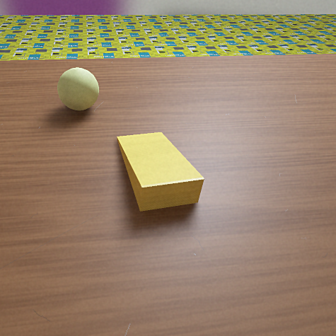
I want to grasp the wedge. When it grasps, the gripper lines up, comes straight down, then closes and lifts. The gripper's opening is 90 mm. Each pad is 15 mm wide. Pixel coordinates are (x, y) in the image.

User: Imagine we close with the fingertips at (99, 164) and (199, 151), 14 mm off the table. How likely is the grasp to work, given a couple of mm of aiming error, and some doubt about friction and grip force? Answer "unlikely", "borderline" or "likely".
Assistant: likely
